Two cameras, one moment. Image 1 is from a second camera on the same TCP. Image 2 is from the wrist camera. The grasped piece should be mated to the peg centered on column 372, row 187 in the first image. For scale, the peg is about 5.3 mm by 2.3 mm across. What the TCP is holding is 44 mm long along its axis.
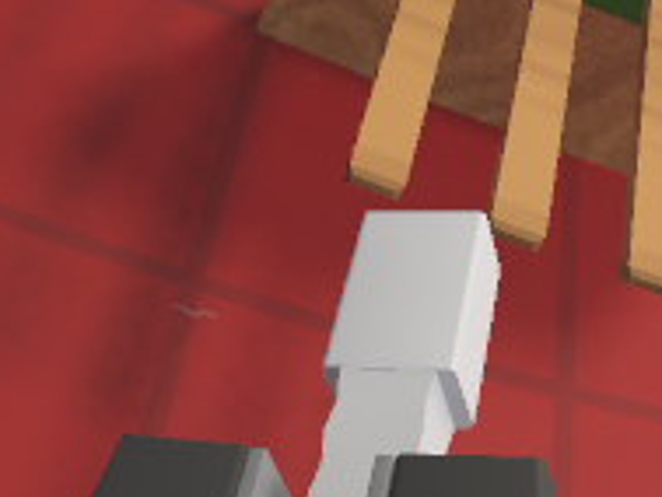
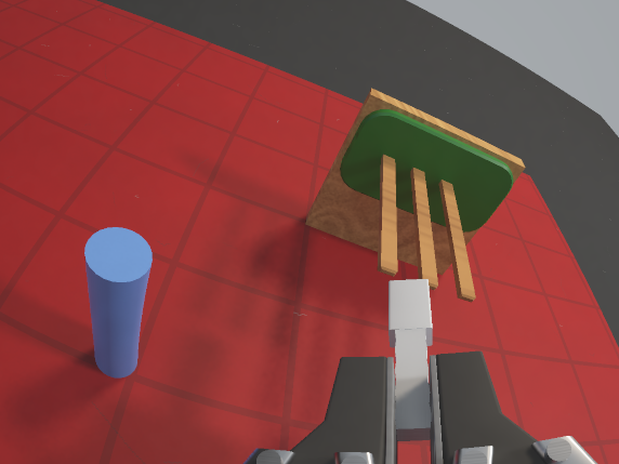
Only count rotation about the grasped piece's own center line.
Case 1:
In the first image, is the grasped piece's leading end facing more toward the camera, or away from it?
Away
